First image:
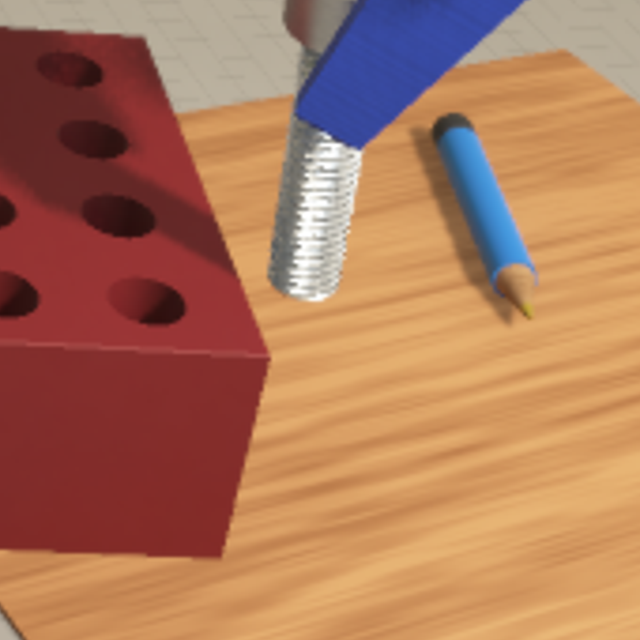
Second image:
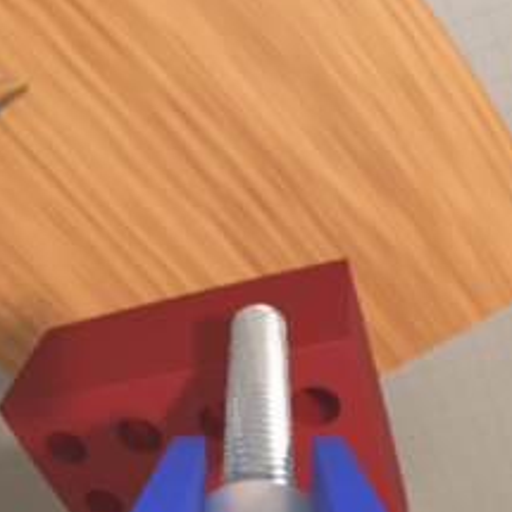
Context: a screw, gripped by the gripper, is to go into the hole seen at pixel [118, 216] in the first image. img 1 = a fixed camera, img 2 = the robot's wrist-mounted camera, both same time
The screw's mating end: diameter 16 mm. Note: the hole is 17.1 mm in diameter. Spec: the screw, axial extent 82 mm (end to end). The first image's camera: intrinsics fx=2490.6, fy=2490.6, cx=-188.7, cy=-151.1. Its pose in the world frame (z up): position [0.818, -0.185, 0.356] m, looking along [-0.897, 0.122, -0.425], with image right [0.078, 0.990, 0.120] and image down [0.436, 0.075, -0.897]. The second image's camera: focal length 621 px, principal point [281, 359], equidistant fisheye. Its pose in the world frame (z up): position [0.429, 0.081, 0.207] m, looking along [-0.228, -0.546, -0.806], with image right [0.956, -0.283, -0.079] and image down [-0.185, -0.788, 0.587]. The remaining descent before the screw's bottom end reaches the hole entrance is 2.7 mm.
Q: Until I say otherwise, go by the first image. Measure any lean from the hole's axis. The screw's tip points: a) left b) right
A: b

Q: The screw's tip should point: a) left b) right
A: a

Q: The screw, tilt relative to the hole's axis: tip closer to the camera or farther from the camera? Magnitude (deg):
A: 6° farther

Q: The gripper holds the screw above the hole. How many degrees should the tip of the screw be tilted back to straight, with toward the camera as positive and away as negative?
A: +6°

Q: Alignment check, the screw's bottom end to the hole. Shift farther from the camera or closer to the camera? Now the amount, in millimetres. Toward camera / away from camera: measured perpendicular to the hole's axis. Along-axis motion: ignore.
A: 11.1 mm farther

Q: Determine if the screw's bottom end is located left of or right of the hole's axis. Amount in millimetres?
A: 41.7 mm right

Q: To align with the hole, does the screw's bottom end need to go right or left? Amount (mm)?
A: 41.7 mm left

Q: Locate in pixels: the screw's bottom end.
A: [302, 279]

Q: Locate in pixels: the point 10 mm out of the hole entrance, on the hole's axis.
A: [126, 178]

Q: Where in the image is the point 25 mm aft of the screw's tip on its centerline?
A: [317, 187]

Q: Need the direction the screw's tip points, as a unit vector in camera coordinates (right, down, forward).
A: [-0.03, 0.86, 0.50]

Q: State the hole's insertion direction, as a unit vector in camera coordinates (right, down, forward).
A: [-0.12, 0.90, 0.43]

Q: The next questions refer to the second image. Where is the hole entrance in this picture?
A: [222, 423]

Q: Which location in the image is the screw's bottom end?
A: [258, 326]

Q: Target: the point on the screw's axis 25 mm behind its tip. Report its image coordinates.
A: [258, 384]

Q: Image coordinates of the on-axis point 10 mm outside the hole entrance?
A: [217, 443]

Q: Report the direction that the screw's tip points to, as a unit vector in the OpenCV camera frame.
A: [-0.03, -0.65, 0.76]

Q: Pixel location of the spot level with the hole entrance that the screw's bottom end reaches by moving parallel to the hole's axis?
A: [259, 321]

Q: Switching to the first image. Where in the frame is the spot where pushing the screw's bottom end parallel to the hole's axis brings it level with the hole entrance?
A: [300, 289]

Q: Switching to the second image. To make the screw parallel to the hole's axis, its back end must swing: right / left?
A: Left

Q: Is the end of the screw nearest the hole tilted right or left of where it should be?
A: left
